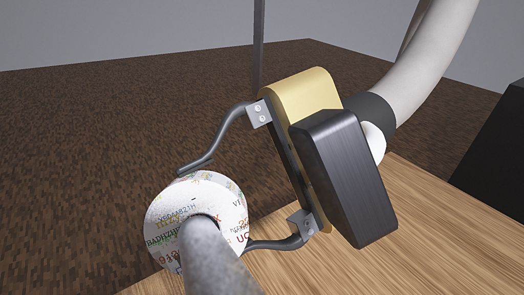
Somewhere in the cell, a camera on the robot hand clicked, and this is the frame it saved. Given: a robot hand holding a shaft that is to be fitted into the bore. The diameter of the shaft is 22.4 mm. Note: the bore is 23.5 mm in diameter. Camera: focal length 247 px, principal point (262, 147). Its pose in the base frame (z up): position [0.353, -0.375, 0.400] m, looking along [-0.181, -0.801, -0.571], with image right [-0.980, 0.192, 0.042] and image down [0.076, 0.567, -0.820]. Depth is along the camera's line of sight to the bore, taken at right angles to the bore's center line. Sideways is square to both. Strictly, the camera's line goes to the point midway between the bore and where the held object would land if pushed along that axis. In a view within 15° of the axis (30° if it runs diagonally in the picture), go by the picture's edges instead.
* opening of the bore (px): (200, 232)
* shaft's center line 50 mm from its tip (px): (212, 272)
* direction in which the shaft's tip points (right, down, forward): [-0.36, 0.03, 0.93]
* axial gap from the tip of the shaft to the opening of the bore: 4.2 mm
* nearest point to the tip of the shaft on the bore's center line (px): (198, 236)
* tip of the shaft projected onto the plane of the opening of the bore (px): (198, 231)
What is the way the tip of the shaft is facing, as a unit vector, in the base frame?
[0.19, -0.80, -0.57]
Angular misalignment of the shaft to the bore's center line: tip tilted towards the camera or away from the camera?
away
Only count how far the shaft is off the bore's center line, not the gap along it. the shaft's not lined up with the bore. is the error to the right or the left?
to the left
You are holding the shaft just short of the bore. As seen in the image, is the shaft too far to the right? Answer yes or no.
No
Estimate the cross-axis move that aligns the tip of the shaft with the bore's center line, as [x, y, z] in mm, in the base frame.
[-0.7, 0.5, -0.7]
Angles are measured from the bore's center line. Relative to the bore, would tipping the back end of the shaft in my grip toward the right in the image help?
No
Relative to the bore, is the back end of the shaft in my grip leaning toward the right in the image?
Yes
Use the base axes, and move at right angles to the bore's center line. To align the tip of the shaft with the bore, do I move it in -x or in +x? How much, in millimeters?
-x, 0.7 mm
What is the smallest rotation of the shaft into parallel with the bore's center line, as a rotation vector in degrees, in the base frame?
[-8, 9, -15]
